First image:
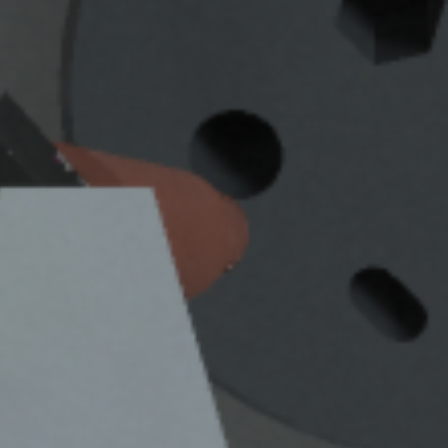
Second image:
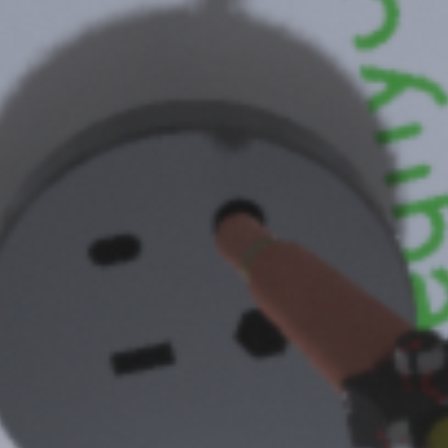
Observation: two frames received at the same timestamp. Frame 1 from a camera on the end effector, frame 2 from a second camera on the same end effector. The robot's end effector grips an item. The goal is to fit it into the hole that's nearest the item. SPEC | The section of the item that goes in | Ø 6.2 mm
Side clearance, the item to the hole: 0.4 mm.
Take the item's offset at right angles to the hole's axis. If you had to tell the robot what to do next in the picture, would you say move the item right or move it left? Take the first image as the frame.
I'd say move it right.
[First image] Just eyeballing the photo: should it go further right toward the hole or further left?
It should go further right.
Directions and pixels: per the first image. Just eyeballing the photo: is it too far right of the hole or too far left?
It's too far left.
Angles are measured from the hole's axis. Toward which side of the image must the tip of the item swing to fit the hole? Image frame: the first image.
Left
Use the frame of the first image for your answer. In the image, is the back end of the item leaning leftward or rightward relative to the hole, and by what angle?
Leftward, 11°
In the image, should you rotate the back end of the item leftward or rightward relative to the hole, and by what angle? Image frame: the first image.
Rightward, 11°
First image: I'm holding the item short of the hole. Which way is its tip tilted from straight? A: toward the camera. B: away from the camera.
B
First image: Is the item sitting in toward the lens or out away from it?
out
